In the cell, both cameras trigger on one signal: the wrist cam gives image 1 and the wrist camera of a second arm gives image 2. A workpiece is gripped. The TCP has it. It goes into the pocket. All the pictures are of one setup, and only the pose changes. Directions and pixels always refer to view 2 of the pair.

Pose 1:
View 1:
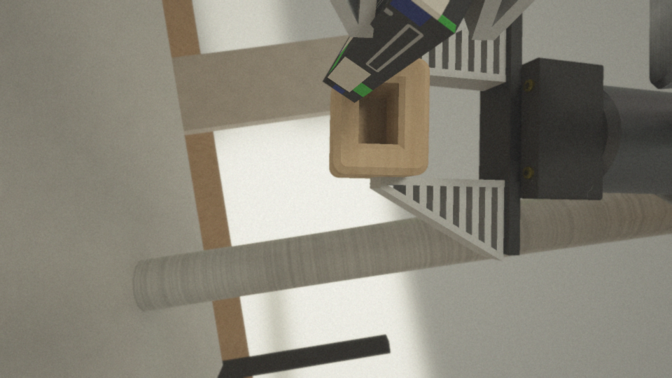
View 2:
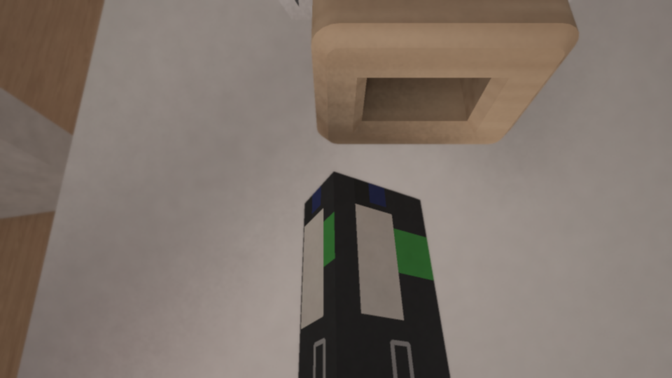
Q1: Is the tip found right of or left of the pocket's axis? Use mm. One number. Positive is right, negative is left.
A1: -12.0
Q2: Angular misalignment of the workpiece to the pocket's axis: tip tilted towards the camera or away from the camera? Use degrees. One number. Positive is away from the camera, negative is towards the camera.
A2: +11
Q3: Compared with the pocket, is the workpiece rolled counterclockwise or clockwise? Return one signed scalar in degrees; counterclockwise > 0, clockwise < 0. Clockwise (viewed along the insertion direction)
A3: -29
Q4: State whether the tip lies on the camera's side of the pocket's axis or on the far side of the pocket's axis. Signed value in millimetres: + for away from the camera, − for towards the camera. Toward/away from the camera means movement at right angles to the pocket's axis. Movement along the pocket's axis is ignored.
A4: +8.3
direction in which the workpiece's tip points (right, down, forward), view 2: [-0.01, -0.81, 0.58]

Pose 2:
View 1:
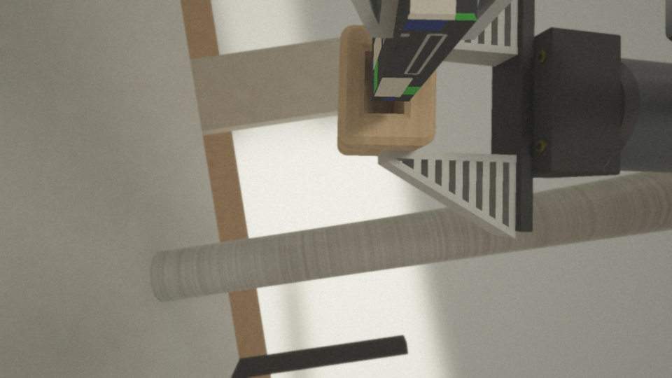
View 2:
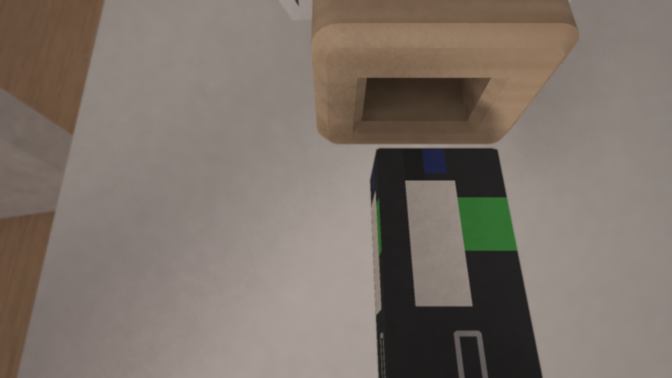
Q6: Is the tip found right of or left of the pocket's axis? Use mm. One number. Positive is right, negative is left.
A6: 0.0
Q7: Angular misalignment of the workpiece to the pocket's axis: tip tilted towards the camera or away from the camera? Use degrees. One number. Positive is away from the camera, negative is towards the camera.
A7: 0
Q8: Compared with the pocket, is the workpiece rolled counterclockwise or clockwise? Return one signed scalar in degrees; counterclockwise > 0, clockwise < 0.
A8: 0
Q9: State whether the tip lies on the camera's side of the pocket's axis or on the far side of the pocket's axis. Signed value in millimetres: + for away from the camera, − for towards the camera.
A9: 0.0
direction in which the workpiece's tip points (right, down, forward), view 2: [0.00, -0.91, 0.41]

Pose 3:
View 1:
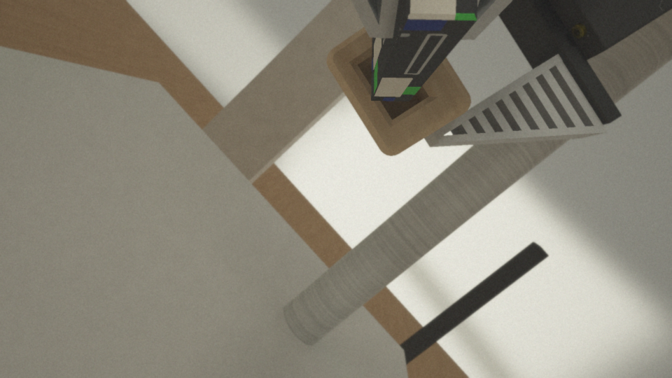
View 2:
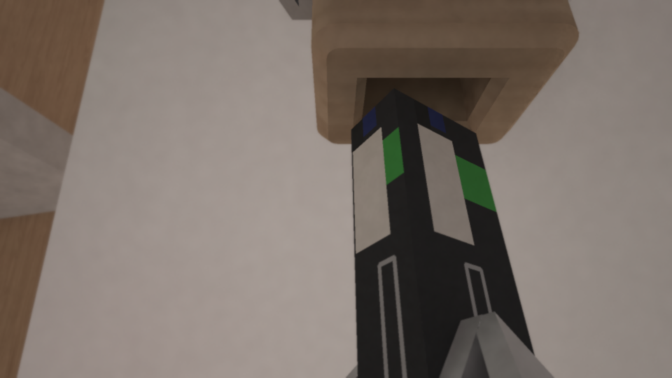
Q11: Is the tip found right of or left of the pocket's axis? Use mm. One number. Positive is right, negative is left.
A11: -1.9
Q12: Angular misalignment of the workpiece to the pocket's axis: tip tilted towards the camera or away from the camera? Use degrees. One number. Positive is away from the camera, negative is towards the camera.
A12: +10
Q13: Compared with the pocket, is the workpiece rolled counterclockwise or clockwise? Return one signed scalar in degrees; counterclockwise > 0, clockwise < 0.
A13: -33
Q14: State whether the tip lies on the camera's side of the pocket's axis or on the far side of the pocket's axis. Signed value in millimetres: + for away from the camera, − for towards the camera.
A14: -0.7
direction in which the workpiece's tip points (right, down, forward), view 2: [0.01, -0.83, 0.56]
